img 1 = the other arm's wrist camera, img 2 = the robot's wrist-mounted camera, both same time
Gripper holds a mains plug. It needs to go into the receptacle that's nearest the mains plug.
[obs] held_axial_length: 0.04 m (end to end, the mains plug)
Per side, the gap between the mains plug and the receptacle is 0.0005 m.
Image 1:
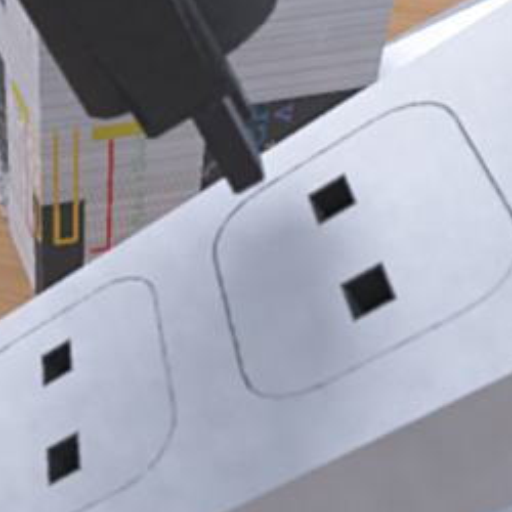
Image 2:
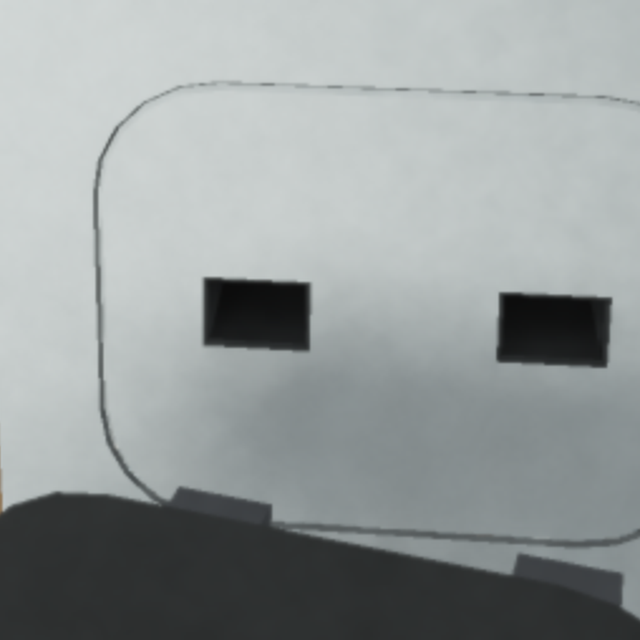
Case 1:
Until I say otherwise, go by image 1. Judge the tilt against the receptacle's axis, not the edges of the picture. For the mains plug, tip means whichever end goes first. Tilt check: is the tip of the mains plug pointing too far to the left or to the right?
left

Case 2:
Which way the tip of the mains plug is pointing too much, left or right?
It points too much to the left.

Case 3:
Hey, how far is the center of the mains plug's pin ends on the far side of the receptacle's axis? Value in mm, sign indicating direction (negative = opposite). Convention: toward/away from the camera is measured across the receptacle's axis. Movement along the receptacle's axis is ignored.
1

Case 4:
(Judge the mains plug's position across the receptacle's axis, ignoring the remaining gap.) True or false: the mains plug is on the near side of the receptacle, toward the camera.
False

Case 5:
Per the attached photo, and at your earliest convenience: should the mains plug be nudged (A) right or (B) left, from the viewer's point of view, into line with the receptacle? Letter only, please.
A

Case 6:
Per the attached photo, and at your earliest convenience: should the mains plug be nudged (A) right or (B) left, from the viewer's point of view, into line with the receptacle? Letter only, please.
A

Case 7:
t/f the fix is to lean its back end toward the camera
true

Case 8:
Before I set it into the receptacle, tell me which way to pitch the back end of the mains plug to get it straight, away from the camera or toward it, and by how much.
Toward the camera by 11°

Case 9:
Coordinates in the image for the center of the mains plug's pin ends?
(244, 148)

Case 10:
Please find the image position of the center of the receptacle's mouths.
(348, 242)

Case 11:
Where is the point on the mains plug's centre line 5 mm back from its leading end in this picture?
(226, 114)

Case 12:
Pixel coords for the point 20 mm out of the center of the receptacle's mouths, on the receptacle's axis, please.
(277, 133)

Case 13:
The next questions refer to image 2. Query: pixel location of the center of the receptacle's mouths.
(403, 322)

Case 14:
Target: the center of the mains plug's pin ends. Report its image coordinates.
(392, 551)

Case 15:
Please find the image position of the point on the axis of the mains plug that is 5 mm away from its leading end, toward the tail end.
(373, 599)

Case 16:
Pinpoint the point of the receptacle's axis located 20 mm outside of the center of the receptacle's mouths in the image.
(397, 487)

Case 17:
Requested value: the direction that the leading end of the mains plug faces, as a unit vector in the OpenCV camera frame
[0.31, -0.21, 0.93]

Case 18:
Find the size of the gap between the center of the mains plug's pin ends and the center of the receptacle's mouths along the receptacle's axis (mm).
21 mm

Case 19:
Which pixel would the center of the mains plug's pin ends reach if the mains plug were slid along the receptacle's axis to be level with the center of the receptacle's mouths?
(399, 372)

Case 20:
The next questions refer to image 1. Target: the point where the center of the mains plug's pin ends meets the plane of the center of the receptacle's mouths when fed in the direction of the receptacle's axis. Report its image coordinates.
(319, 258)
